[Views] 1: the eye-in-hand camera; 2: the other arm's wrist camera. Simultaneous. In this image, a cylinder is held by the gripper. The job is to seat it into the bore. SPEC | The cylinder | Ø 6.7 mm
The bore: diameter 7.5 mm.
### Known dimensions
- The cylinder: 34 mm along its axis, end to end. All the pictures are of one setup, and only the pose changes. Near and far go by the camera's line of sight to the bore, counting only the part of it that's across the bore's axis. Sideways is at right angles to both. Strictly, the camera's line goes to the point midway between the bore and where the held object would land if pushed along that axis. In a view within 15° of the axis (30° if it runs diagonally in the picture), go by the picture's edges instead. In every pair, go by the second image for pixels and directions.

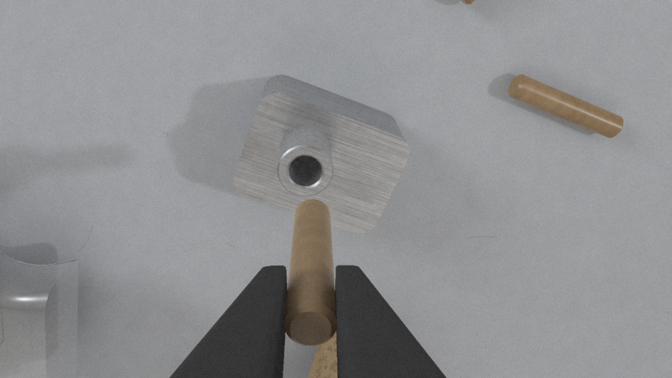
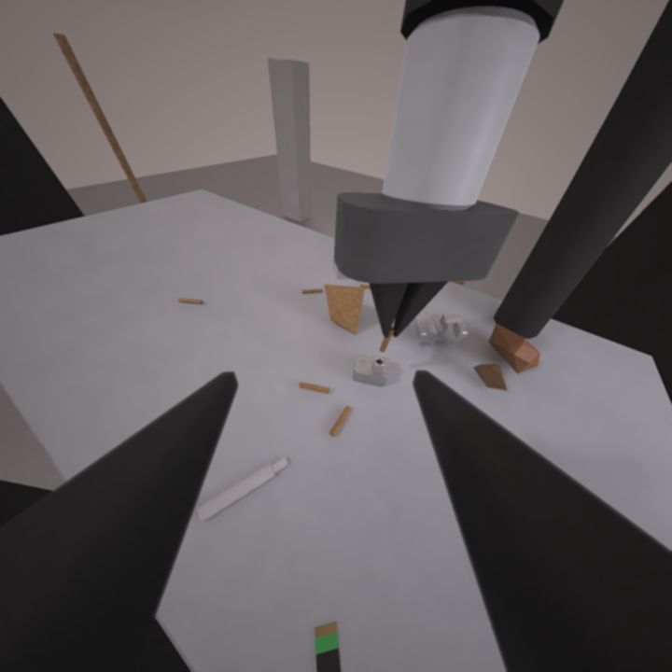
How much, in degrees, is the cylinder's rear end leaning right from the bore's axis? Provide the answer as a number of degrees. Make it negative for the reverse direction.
3
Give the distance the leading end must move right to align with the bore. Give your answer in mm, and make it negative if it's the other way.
1
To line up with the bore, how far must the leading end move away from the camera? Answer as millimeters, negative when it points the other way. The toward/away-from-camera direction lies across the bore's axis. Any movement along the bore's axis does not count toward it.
1
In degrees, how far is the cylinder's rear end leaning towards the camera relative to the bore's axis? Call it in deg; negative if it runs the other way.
3
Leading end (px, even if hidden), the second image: [382, 350]

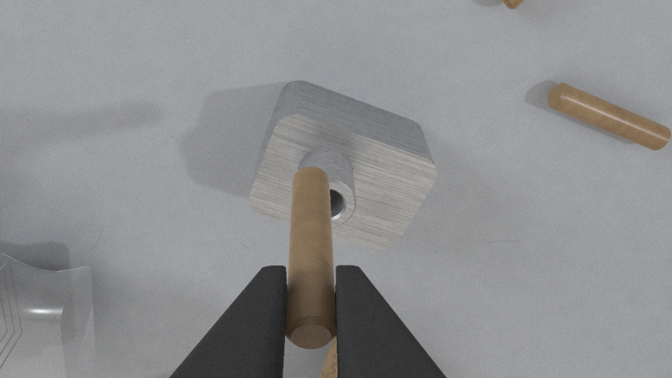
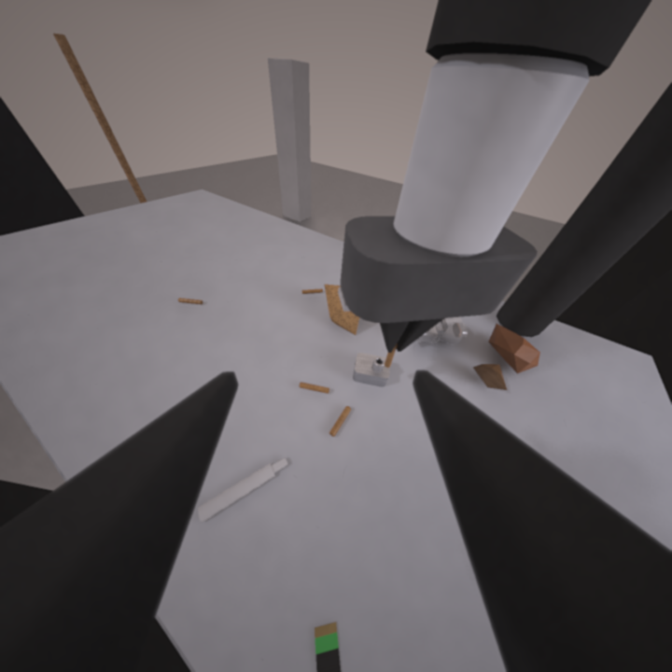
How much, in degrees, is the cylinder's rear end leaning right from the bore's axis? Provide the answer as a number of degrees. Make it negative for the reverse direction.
-2
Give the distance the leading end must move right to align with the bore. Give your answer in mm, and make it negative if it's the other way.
-9
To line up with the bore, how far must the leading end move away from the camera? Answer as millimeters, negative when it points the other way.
8
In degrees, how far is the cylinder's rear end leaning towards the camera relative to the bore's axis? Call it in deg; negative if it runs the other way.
-2
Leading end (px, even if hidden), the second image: [387, 365]

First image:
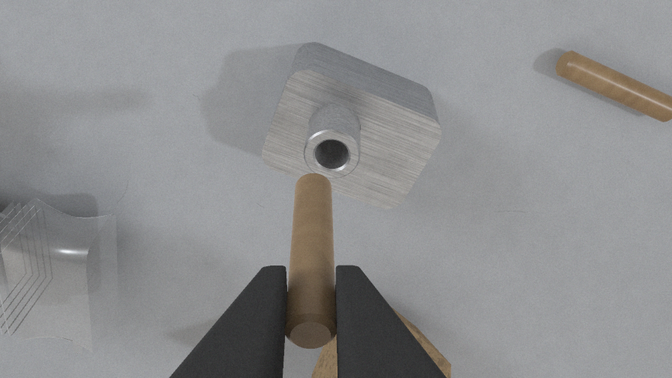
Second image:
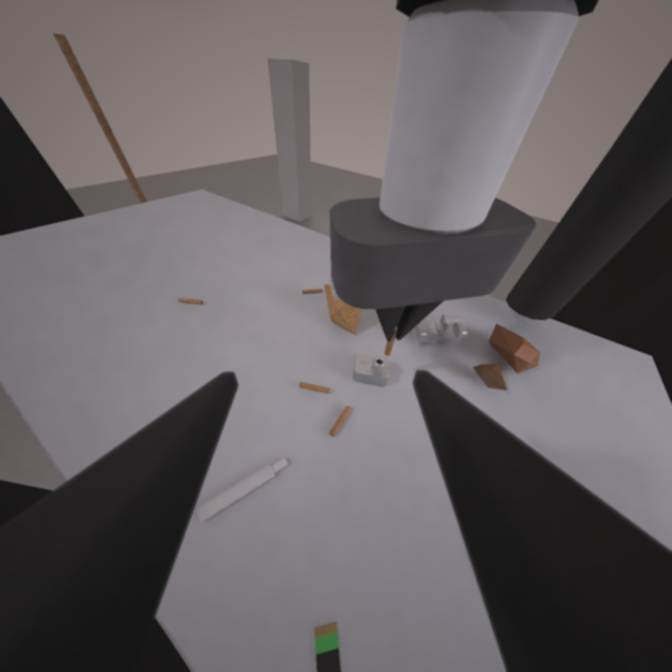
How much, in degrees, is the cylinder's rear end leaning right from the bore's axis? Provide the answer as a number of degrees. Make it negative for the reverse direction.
-3
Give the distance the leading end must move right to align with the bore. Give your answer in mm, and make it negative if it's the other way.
-5
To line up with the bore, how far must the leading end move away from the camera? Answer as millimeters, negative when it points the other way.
3
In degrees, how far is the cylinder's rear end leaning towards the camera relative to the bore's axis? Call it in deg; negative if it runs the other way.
3
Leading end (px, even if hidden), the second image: [387, 353]
